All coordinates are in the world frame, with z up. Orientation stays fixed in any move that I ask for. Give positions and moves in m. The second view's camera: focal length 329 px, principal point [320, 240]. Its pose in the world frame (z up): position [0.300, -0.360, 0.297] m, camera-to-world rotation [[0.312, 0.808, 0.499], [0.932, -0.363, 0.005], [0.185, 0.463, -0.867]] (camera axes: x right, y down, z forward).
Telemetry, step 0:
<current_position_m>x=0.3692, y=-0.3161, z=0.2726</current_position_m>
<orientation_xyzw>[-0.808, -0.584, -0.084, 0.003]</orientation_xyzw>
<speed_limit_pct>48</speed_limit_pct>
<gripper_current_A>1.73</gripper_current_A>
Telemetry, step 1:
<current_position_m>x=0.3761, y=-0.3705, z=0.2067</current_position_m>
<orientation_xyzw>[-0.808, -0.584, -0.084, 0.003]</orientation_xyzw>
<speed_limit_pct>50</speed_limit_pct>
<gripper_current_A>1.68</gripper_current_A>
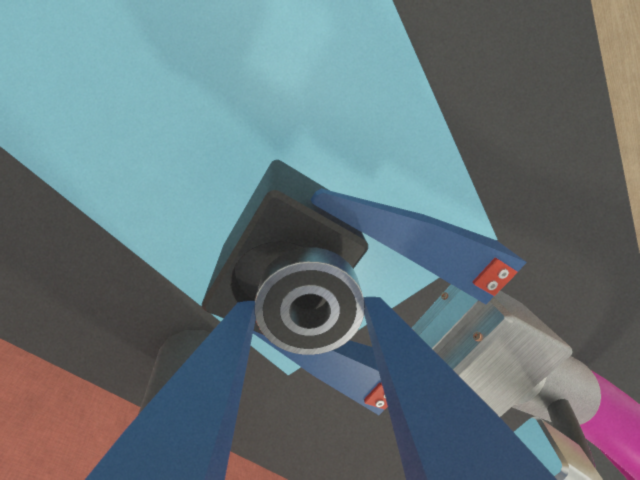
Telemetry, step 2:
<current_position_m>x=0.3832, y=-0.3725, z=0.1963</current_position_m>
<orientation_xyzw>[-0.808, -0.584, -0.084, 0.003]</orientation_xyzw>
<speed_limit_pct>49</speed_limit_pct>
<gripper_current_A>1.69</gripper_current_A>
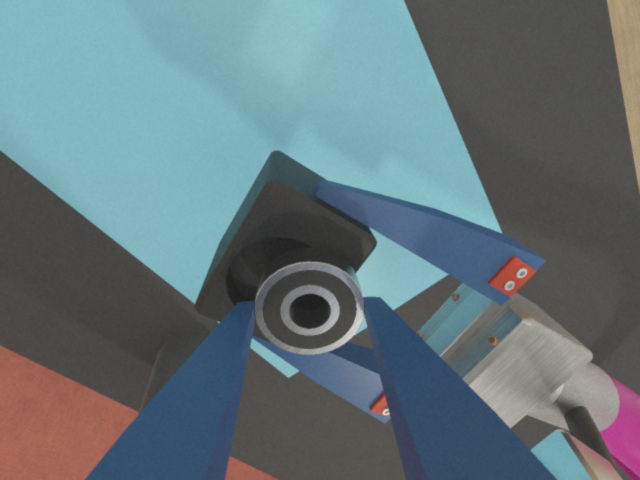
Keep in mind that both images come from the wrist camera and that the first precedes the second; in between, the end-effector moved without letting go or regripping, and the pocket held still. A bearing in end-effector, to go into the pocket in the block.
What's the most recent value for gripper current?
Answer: 1.69 A
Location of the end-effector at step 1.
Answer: x=0.3761, y=-0.3705, z=0.2067
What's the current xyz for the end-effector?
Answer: x=0.3832, y=-0.3725, z=0.1963
